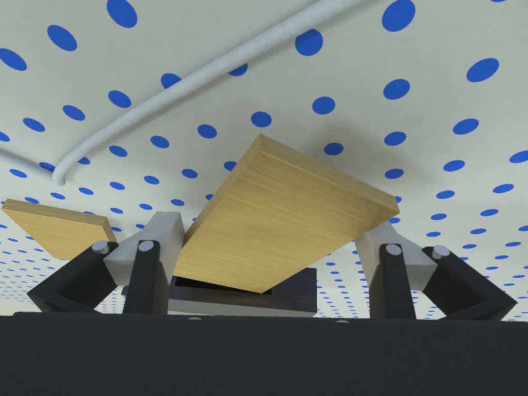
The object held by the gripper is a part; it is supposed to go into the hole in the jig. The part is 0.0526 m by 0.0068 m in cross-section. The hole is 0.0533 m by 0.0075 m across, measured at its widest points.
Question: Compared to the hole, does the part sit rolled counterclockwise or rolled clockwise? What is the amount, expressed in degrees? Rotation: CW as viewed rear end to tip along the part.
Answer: counterclockwise, 2.6°

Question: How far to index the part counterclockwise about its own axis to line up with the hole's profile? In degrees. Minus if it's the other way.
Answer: -2.6

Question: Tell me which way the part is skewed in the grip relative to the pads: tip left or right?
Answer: left

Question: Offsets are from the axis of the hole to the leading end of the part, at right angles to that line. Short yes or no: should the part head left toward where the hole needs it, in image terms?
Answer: No

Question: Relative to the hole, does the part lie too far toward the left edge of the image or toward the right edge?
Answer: It lies too far toward the left edge.

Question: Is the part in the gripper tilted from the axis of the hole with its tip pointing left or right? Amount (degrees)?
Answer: left, 28.1°

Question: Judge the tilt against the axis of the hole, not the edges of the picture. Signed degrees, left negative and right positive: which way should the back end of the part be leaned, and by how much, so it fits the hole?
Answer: -28.1°
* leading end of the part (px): (216, 277)
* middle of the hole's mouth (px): (224, 282)
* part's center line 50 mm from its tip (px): (268, 234)
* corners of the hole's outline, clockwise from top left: (177, 271), (272, 280), (271, 294), (174, 285)
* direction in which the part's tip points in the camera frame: [-0.51, 0.51, 0.69]
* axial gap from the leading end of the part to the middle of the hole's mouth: 15.5 mm
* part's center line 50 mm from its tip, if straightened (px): (203, 237)
